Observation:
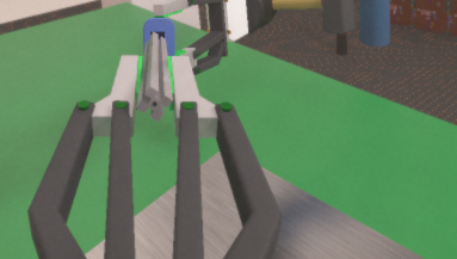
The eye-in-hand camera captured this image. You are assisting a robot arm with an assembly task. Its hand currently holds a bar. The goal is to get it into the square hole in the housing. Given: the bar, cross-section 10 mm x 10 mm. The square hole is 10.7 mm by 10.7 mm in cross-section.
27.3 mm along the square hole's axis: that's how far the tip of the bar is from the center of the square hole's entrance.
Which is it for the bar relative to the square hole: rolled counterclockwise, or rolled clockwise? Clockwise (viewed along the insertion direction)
clockwise
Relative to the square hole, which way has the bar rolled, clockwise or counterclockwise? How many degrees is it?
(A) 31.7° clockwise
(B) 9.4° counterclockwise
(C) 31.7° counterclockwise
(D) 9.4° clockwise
A
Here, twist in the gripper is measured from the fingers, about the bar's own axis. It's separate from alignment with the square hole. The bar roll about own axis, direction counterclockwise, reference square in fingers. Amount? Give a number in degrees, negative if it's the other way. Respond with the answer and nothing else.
-31.7
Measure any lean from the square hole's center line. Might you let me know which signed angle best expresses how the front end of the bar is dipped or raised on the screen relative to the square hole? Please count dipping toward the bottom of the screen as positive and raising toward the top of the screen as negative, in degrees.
-8.5°
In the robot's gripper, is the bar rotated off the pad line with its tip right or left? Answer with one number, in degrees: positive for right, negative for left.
0.2
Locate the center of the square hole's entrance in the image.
[157, 38]
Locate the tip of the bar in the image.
[155, 41]
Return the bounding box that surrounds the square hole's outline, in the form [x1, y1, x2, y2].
[150, 31, 164, 46]
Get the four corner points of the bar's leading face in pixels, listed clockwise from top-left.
[153, 31], [165, 39], [157, 51], [145, 43]
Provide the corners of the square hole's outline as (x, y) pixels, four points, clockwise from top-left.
[150, 31], [164, 31], [164, 46], [150, 46]
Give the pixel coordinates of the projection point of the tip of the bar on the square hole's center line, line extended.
[157, 41]
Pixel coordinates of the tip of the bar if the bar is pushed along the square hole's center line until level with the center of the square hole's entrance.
[155, 38]
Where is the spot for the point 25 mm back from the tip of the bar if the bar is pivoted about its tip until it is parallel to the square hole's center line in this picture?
[155, 44]
